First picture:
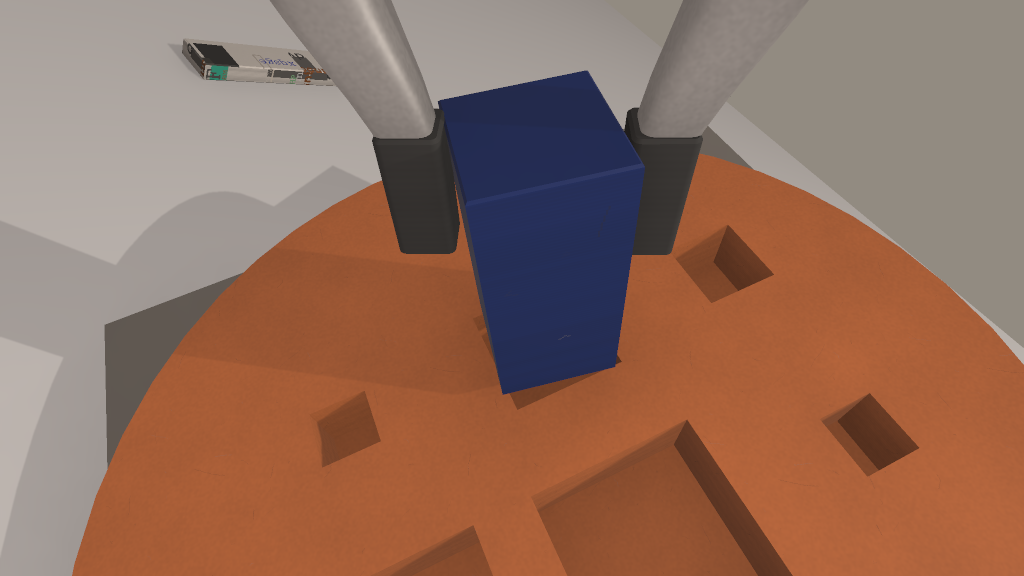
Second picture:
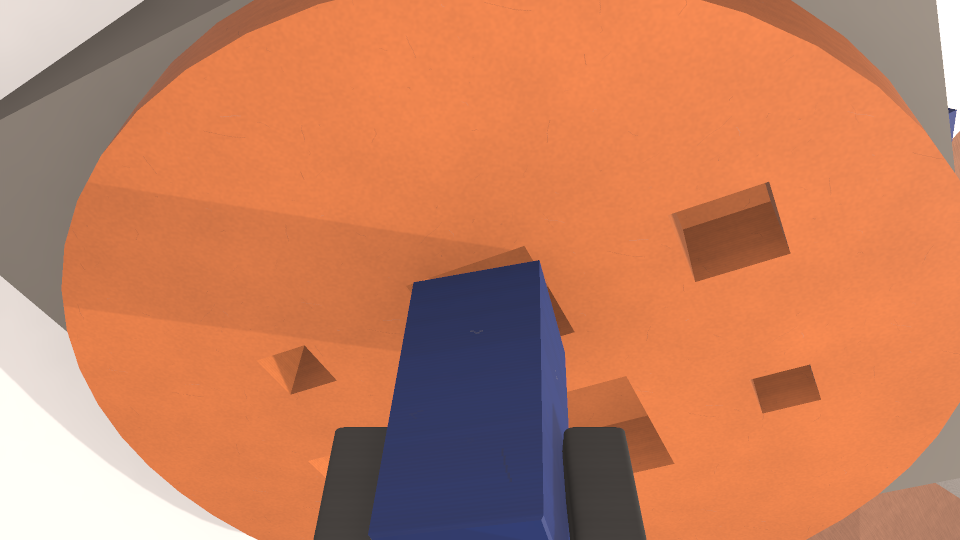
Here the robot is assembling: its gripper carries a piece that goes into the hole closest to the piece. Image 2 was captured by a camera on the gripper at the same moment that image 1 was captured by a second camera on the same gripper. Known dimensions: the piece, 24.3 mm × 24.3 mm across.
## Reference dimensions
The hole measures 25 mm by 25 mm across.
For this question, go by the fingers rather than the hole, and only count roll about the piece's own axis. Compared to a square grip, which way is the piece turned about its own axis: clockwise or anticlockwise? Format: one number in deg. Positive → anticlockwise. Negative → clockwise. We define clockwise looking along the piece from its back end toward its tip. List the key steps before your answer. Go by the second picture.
Across its tip, its midline runs from (432, 326) to (552, 307)
Square in the fingers, that would run from (429, 315) to (553, 319)
So it's rolled about 15° anticlockwise
Answer: 15

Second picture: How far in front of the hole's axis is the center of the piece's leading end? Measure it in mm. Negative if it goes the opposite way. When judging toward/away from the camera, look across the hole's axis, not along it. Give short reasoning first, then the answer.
The second picture: tip at (491, 317), hole at (492, 309)
The first picture: tip at (544, 334), hole at (544, 339)
Let g be the gap along the axis, d the offset away from the second picture's camera, and s the offset to the right in the second picture
s ≈ 0.0 mm
In the second picture it looks 1.5 mm out along the axis: 0.71 g + 0.71 d = 1.5
In the first picture it looks 1.1 mm out along the axis: 0.48 g - 0.87 d - 0.05 s = 1.1
Solving: g = 2.2 mm, d = -0.1 mm
Answer: 0.1

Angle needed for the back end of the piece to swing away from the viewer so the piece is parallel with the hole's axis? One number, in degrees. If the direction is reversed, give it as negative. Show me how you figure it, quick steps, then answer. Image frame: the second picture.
Tip at (491, 317)
30 mm back along its center line: (484, 439)
If it were straight, that would be at (485, 445)
The difference has a component of 6.0 px toward the viewer
At about 3.56 px/mm, that's 6.0 / 3.56 = 1.7 mm
Its back end leans asin(1.7 / 30) = 3° that way, so its tip points away from the viewer
Answer: 3

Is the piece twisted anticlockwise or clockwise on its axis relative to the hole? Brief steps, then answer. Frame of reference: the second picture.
Across its tip, its midline runs from (432, 326) to (552, 307)
Matched to the hole, that would run from (437, 334) to (549, 298)
So it's rolled about 11° clockwise
Answer: Clockwise
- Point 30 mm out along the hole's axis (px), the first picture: (540, 258)
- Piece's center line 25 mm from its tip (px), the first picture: (540, 261)
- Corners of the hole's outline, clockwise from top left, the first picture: (472, 318), (568, 278), (621, 361), (517, 409)
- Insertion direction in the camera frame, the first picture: [0.07, 0.55, 0.83]
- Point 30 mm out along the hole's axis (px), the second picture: (486, 435)
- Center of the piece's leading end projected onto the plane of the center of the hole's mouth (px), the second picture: (492, 309)
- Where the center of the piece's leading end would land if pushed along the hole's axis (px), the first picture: (544, 339)
